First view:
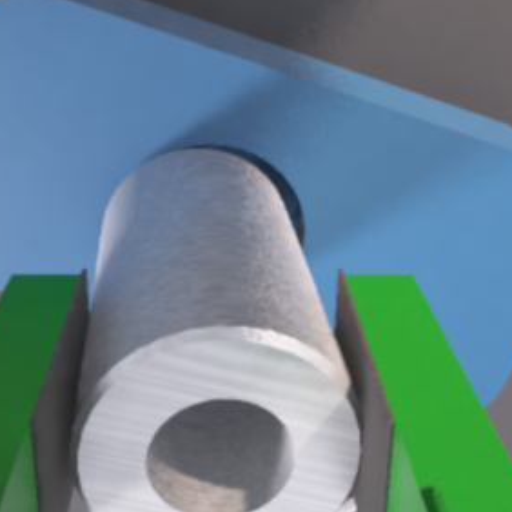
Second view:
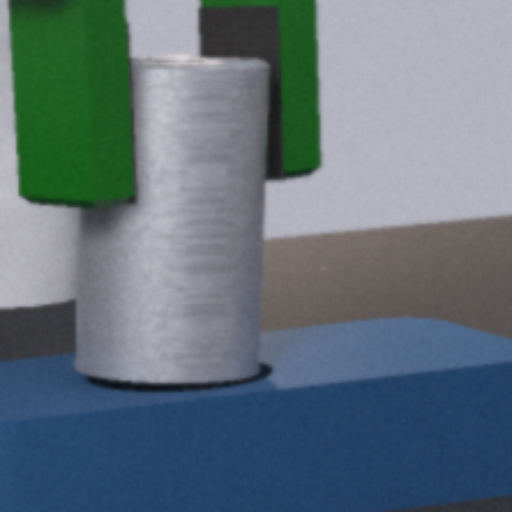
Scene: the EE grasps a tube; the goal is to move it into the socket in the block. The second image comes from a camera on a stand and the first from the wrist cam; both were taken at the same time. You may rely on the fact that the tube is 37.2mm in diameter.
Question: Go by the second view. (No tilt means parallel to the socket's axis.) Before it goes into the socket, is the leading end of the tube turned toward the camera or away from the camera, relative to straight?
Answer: toward
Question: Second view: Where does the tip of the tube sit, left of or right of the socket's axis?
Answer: Left
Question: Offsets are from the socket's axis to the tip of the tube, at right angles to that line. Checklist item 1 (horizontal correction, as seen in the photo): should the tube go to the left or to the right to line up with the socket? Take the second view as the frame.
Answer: Right
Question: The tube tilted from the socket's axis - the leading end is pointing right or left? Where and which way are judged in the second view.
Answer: Left
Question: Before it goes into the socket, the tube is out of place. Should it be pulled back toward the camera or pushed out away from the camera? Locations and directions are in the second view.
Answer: Pushed out
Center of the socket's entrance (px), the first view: (211, 233)
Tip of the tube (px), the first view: (195, 235)
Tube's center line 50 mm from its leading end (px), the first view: (213, 398)
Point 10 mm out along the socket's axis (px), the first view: (211, 256)
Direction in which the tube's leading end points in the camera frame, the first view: [-0.07, -0.33, 0.94]
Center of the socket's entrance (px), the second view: (179, 373)
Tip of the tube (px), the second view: (167, 369)
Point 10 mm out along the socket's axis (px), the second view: (177, 325)
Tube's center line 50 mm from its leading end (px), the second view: (173, 120)
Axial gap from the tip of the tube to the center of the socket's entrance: 1 mm
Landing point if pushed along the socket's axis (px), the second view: (167, 376)
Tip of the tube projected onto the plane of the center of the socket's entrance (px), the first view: (195, 232)
